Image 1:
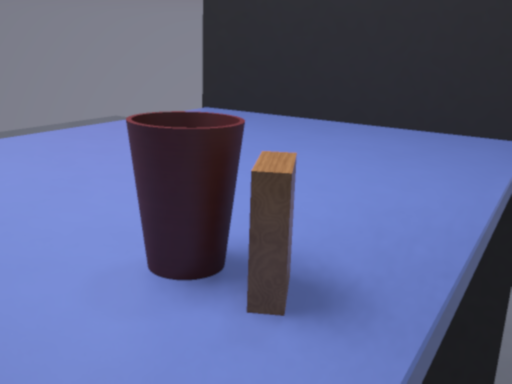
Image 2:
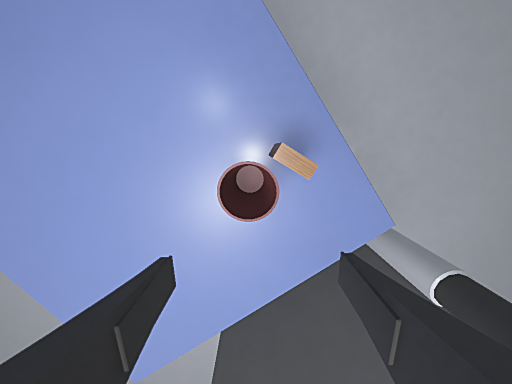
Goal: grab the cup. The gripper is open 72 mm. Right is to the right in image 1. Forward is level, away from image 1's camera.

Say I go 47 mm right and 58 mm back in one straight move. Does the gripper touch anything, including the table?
No
